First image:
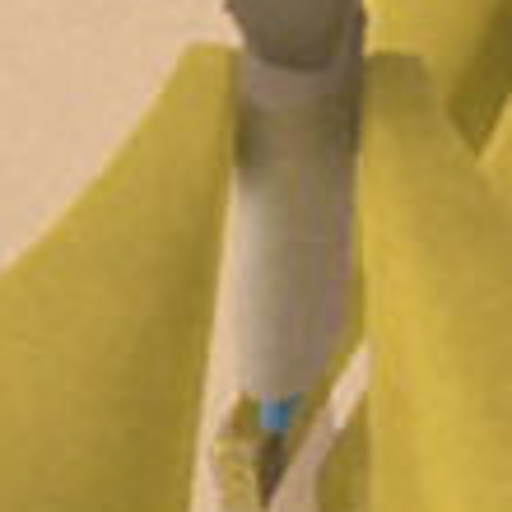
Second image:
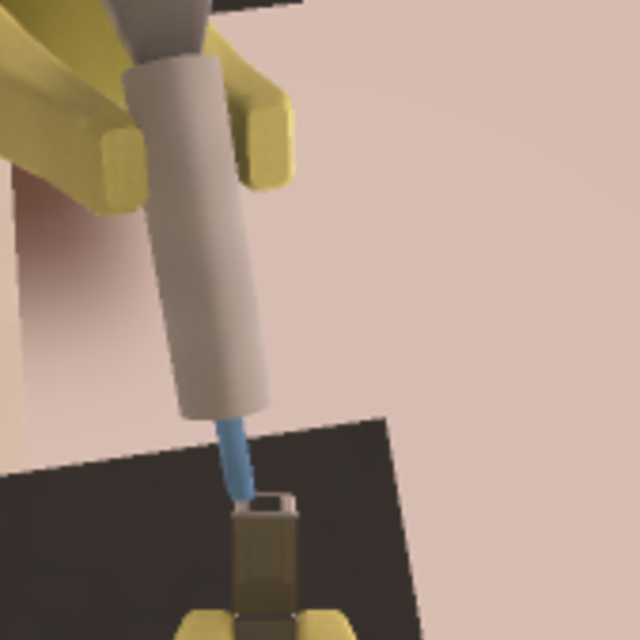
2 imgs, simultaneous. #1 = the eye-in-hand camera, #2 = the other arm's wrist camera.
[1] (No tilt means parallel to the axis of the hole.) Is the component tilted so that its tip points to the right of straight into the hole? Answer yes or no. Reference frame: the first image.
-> no
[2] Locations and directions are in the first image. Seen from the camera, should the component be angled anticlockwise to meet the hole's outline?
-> No
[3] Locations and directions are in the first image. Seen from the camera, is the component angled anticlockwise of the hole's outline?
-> Yes
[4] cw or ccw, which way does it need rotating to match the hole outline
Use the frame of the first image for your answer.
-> cw
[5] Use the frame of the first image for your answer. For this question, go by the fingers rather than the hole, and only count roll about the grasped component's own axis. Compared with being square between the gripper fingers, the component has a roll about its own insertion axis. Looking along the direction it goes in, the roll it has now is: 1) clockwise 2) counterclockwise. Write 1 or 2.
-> 1
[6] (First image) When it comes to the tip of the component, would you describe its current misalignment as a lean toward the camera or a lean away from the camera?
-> Away
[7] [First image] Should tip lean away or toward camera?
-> toward
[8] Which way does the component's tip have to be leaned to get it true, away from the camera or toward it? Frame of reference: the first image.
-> Toward
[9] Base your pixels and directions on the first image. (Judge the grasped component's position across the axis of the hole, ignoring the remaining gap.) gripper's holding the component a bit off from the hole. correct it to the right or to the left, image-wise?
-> to the left
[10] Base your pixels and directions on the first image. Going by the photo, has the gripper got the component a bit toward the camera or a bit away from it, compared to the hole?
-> A bit toward the camera, 1.5 mm.
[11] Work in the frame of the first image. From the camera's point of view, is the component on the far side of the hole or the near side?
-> The near side
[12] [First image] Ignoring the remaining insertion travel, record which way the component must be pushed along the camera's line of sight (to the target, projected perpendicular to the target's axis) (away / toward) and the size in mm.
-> Away, 1.5 mm
